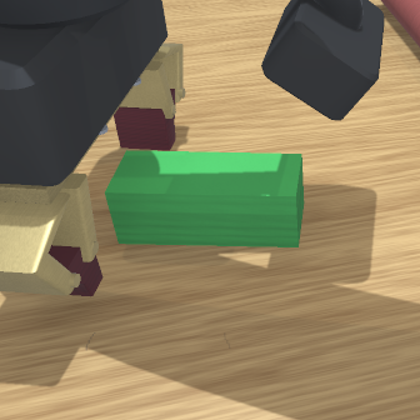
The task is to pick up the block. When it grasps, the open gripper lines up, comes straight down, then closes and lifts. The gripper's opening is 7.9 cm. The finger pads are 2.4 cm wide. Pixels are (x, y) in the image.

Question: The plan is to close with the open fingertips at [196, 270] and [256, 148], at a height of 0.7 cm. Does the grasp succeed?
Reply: Yes.
